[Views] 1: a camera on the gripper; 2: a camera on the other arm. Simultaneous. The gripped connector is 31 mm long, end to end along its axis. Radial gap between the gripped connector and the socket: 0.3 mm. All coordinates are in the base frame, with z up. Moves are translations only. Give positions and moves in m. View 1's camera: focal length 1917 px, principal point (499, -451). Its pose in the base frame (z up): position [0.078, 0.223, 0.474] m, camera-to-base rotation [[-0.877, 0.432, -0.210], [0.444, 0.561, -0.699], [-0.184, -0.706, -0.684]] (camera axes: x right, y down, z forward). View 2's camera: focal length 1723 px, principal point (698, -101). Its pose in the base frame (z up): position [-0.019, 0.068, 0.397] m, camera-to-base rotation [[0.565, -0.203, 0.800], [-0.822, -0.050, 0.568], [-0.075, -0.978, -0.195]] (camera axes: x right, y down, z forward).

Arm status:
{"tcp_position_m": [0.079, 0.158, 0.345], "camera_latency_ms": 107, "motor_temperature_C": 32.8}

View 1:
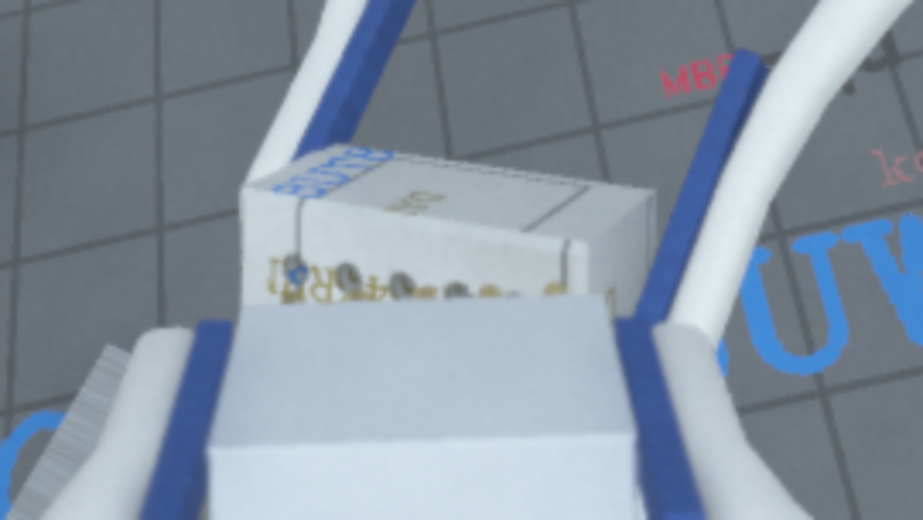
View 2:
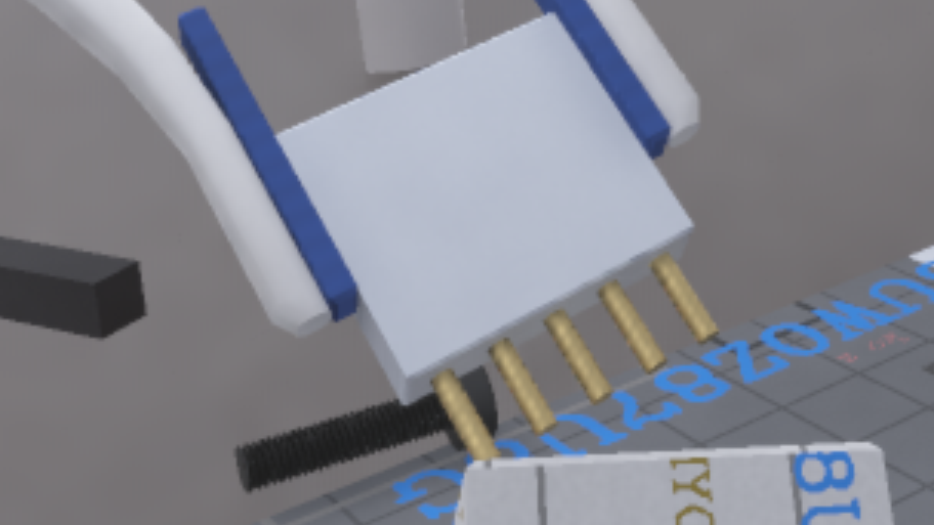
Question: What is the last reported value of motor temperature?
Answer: 32.8 C

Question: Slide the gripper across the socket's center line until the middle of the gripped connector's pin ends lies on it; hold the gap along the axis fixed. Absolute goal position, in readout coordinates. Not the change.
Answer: [0.083, 0.156, 0.343]
